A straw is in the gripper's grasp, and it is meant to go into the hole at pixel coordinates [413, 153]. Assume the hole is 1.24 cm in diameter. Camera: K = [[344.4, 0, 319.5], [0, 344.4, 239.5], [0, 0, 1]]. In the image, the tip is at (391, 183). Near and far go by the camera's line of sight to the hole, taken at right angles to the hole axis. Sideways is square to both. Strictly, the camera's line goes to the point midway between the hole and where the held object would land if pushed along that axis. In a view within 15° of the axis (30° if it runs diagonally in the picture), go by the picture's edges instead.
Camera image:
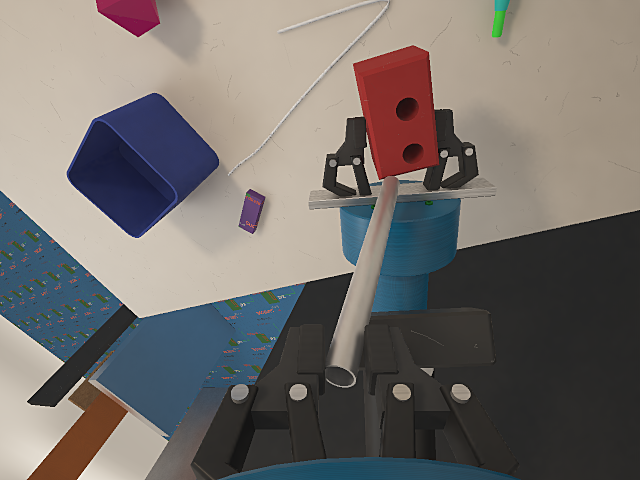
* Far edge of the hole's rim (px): (417, 162)
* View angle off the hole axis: 25°
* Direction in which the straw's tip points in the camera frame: [0.28, -0.55, 0.79]
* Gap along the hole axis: 4.3 mm
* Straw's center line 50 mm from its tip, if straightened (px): (408, 227)
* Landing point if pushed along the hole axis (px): (390, 180)
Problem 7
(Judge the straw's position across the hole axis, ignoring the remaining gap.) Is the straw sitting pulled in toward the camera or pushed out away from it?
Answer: Pushed out away from the camera, 8.8 mm.
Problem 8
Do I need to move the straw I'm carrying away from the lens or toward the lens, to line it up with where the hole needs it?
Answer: I need to move it toward the lens.
